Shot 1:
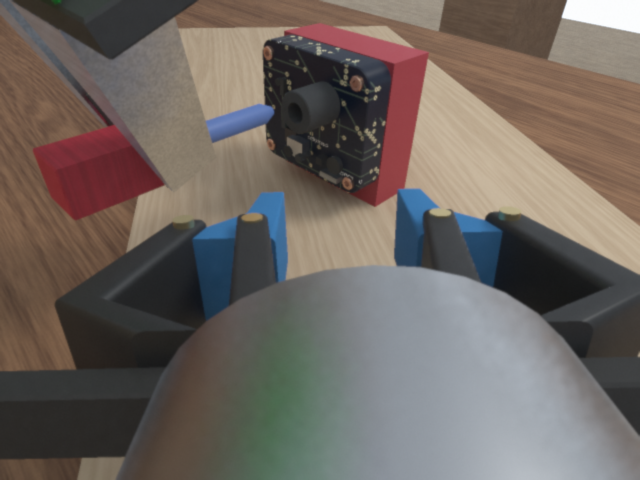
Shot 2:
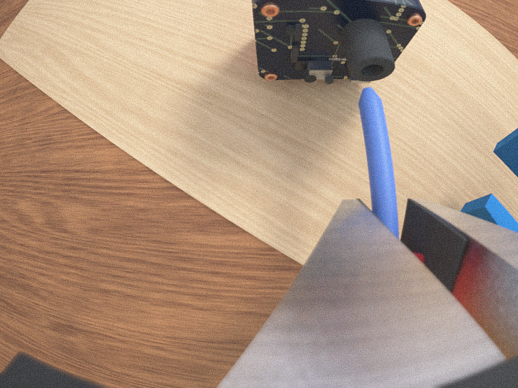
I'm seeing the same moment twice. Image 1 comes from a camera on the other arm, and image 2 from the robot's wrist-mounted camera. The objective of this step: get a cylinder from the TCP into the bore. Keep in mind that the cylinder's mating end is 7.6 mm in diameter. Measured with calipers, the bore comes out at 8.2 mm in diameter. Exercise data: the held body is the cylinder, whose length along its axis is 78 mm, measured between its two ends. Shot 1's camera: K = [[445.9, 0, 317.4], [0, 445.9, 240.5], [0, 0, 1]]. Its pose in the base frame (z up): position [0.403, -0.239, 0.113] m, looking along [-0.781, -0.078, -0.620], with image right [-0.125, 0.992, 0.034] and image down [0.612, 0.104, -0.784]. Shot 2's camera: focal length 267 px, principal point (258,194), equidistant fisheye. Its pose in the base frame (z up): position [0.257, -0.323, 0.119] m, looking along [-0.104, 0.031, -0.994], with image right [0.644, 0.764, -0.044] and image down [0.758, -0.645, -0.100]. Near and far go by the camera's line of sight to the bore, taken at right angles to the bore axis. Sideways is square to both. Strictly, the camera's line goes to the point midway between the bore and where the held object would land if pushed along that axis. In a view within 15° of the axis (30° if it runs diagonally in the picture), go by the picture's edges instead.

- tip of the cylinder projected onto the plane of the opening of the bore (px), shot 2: (362,67)
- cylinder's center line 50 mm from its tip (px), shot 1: (147,153)
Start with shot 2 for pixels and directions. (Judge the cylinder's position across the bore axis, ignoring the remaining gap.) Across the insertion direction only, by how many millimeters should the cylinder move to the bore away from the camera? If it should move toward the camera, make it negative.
+3.5 mm
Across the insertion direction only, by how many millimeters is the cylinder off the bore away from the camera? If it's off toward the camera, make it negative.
-3.5 mm
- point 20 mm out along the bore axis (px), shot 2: (384,126)
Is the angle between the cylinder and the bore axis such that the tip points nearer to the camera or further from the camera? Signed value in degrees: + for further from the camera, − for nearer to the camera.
0.0
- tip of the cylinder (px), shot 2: (367,89)
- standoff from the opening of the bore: 8.3 mm
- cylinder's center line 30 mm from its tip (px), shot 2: (382,184)
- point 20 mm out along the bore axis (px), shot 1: (254,128)
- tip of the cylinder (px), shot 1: (271,111)
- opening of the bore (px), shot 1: (295,113)
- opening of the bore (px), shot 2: (372,70)
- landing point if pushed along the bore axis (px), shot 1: (287,105)
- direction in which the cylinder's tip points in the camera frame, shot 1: [0.70, -0.43, 0.58]
